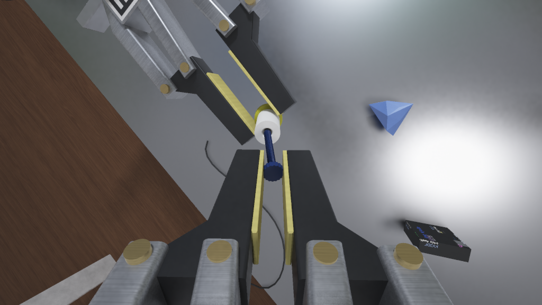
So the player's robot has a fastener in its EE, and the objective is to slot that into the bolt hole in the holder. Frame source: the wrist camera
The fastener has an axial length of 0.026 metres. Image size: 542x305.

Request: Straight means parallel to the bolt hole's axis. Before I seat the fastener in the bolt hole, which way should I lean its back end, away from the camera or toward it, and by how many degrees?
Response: Toward the camera, by 9.9 degrees.
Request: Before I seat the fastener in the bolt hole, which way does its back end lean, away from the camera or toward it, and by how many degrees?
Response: Away from the camera, by 9.9 degrees.
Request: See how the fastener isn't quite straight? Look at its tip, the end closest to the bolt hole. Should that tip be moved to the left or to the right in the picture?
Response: Right
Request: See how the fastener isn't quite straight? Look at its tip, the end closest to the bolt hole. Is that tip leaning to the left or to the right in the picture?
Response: Left
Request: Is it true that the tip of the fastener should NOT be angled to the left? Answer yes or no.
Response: yes
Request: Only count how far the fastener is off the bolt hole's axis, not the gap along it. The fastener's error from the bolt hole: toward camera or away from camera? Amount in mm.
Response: Toward camera, 1 mm.
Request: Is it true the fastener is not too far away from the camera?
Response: Yes
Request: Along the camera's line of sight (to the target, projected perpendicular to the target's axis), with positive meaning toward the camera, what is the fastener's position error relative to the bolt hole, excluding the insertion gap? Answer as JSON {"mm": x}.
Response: {"mm": 1}
